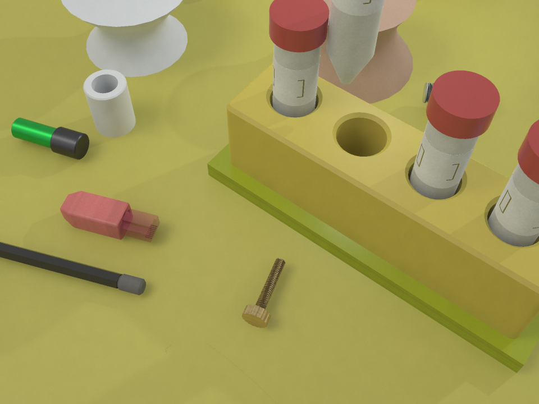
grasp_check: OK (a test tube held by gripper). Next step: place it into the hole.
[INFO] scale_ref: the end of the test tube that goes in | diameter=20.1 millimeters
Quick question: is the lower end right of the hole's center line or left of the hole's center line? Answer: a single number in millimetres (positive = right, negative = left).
-10.9
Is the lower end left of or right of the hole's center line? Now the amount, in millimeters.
10.9 mm left
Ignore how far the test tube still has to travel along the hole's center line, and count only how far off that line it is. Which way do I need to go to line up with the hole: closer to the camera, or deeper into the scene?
Closer to the camera.
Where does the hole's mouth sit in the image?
[361, 134]
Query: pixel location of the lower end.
[345, 80]
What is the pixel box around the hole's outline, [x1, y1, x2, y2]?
[336, 115, 387, 154]
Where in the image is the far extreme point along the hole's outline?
[364, 115]
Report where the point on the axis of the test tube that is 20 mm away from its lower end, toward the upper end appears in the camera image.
[350, 45]
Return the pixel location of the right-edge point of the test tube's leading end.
[351, 81]
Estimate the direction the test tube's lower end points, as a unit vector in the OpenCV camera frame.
[-0.01, 0.57, 0.82]
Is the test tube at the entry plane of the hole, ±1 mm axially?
No
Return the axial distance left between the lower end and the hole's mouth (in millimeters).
15.4
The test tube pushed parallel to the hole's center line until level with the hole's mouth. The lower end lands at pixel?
[342, 104]
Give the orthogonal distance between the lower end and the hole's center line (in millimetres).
19.2
